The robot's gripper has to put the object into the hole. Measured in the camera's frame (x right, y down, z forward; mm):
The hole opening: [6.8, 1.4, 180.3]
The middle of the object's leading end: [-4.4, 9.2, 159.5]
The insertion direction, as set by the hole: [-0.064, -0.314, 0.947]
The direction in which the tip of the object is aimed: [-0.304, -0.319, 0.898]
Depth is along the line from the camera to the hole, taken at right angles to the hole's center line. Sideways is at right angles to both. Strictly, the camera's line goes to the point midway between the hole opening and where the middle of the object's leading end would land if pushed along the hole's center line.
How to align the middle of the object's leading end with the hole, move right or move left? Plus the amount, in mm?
12 mm right
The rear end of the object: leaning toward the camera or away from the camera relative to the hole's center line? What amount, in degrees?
3.9° away
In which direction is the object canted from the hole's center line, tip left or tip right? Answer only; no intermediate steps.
Left
